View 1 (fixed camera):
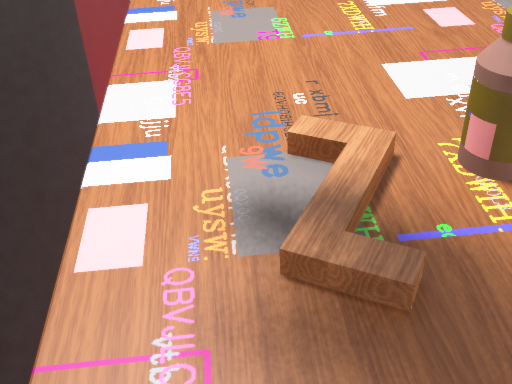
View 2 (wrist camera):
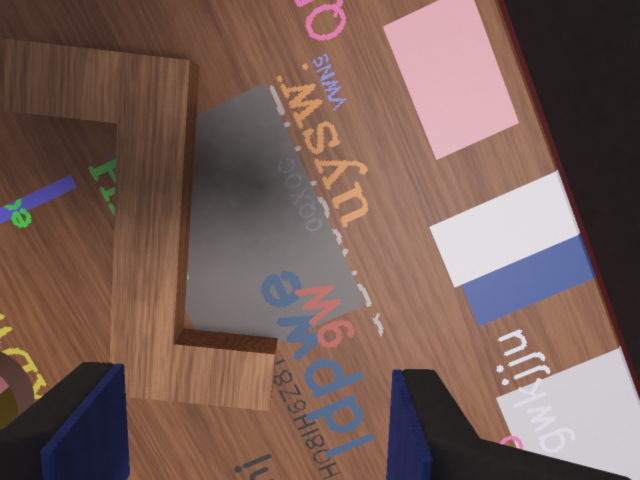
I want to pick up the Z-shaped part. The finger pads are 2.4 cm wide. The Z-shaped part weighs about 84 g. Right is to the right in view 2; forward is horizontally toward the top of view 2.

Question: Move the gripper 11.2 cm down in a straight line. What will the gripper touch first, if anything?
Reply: Nothing
